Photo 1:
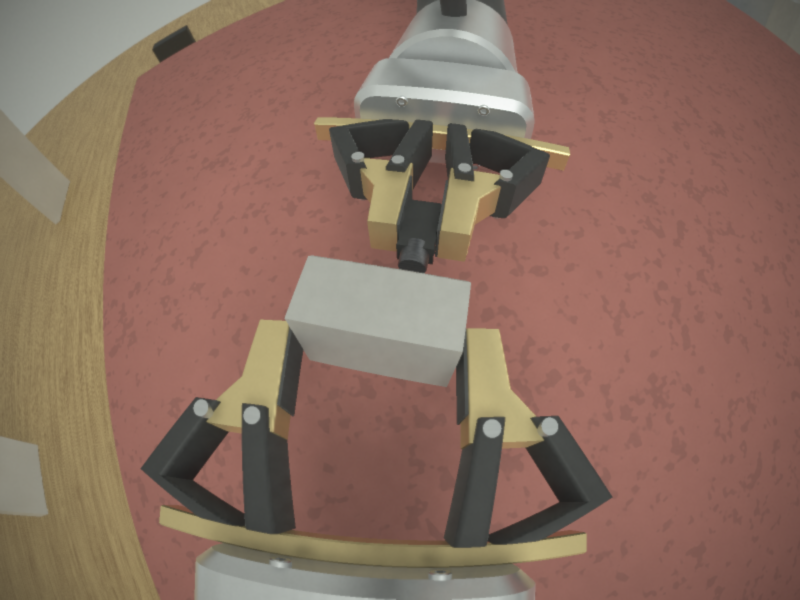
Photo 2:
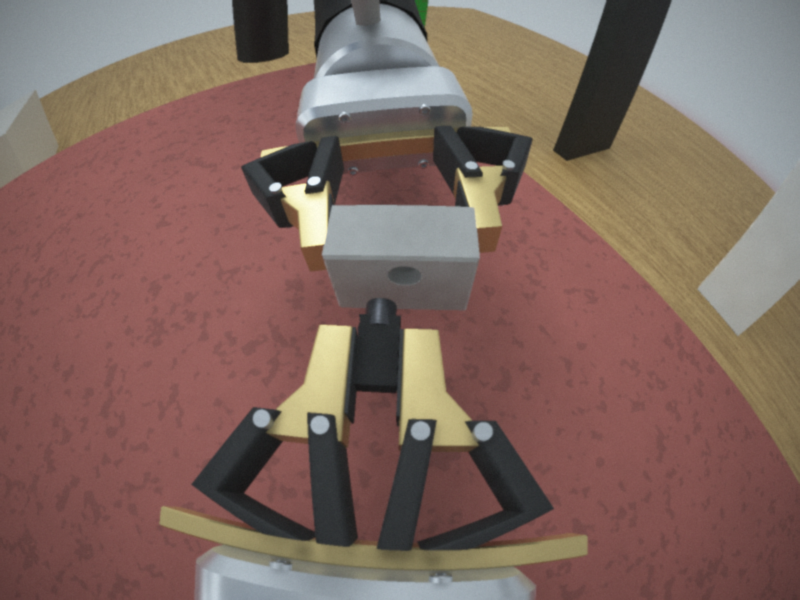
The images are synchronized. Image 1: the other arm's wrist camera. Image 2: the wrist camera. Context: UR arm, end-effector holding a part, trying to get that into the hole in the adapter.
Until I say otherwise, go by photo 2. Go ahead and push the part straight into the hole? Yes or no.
No. Shift the part 6.5 mm to the right and 3.4 mm toward the viewer. Then push it straight in.
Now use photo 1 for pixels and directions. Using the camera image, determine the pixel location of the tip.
(411, 268)
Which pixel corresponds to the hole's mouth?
(384, 282)
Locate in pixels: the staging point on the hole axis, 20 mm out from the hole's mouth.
(398, 231)
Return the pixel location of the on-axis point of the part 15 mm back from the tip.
(419, 232)
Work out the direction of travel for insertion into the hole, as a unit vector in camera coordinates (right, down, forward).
[-0.19, 0.86, -0.48]
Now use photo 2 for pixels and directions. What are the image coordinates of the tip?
(381, 305)
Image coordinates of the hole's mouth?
(404, 276)
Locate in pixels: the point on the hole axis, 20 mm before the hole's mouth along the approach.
(402, 336)
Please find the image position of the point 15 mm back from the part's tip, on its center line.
(378, 351)
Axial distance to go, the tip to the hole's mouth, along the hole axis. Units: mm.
8.6 mm
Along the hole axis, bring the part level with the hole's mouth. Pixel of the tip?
(383, 281)
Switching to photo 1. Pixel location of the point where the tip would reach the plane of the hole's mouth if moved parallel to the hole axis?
(406, 291)
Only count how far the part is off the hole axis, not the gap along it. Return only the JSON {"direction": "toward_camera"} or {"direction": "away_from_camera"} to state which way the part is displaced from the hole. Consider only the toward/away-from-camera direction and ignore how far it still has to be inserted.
{"direction": "away_from_camera"}
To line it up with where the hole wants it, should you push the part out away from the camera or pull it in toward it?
Pull in
